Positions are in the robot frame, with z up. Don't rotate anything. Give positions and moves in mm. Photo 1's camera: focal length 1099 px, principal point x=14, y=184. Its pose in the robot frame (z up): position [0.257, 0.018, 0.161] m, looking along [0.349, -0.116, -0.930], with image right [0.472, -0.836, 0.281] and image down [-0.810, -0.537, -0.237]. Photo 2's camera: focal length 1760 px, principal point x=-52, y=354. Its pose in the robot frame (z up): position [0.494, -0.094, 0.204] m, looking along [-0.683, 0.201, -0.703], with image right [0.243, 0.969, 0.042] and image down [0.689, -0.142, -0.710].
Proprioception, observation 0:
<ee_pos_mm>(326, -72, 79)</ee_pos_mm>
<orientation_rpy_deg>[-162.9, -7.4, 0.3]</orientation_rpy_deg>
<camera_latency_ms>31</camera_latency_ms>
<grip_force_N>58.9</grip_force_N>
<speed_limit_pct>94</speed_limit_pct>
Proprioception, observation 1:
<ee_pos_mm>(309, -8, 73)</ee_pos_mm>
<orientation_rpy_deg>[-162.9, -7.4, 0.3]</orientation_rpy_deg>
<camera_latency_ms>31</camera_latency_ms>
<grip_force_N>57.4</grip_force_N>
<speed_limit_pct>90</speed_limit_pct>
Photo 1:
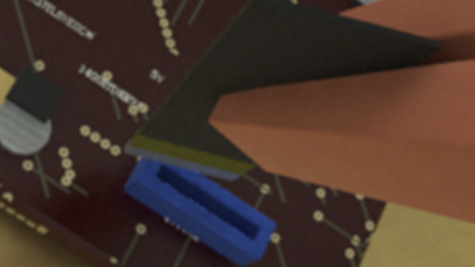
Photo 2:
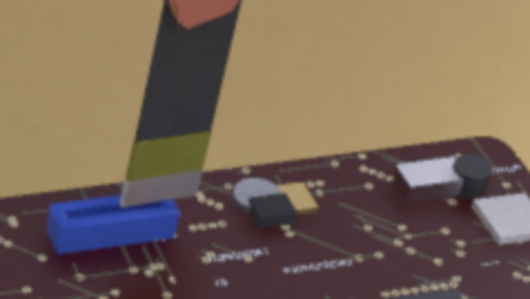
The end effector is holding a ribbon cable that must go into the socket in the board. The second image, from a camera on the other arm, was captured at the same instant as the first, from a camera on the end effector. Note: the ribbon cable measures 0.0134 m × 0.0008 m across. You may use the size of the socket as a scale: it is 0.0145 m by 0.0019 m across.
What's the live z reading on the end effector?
73 mm
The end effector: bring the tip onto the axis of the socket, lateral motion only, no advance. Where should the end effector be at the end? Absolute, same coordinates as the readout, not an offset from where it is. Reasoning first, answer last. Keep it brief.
Now at (309, -8, 73)
Move by (-1, -6, 0)
x: 309 - 1 = 308
y: -8 - 6 = -14
z: 73 + 0 = 73
Answer: (308, -14, 73)
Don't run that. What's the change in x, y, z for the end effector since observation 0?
(-17, 64, -6)
